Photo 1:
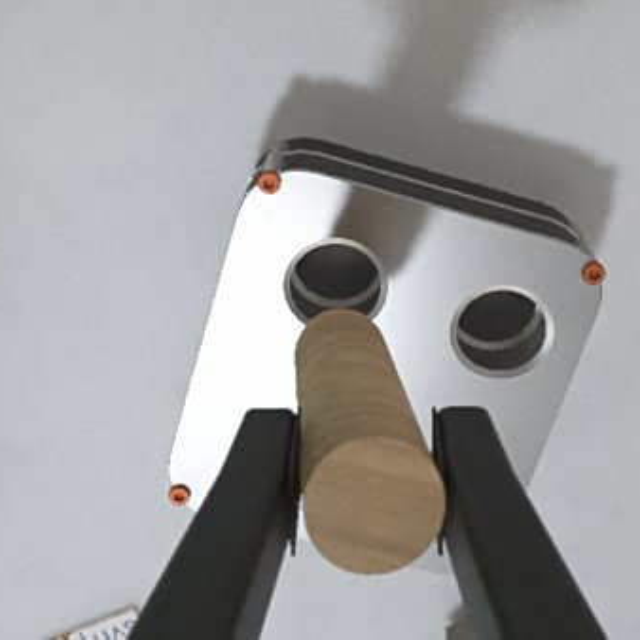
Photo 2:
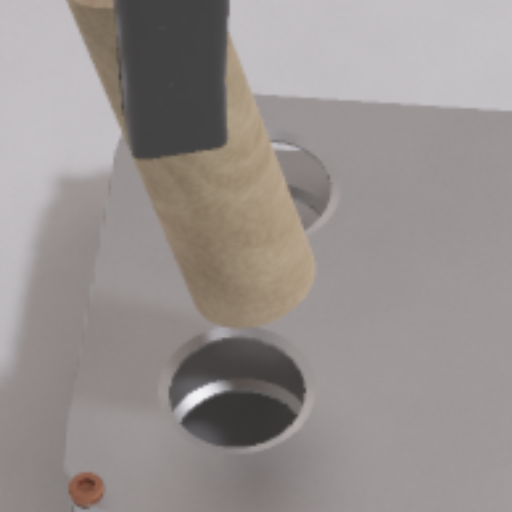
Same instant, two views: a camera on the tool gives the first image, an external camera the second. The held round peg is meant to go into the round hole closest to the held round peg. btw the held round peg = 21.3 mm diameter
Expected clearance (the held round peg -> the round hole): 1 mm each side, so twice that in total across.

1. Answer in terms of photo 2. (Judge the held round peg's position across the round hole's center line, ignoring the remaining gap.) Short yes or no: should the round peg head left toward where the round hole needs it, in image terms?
Yes

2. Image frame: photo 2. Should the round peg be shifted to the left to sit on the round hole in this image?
Yes

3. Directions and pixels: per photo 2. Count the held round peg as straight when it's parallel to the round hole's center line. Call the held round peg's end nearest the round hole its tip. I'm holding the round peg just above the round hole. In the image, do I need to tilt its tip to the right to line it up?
No

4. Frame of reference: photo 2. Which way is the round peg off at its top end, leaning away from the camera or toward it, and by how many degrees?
Away from the camera, 3.8°

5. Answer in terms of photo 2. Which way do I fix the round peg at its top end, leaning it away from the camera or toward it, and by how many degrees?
Toward the camera, 3.8°

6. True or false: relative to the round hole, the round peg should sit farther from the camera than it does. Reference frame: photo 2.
False
